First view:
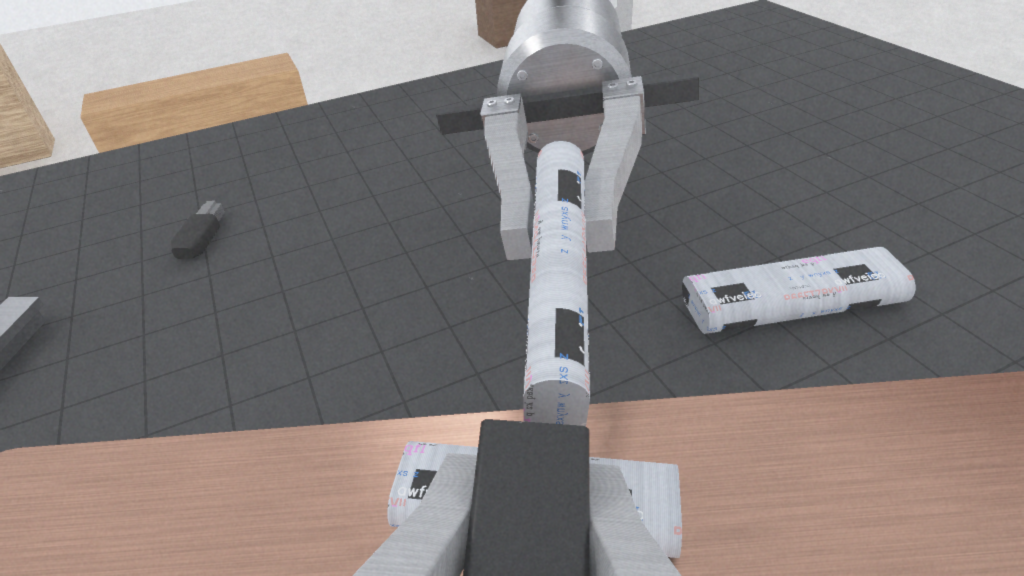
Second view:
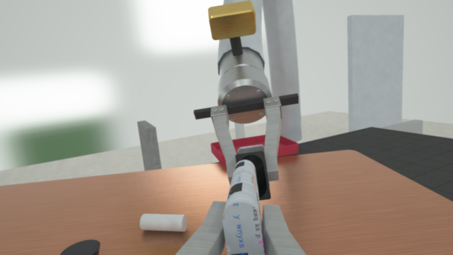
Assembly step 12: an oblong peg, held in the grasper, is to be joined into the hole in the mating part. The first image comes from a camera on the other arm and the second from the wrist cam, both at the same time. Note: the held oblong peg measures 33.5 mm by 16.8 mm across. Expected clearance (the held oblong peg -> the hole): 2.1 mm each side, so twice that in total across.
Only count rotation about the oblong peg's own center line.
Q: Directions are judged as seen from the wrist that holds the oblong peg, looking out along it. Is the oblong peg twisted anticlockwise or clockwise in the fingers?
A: anticlockwise
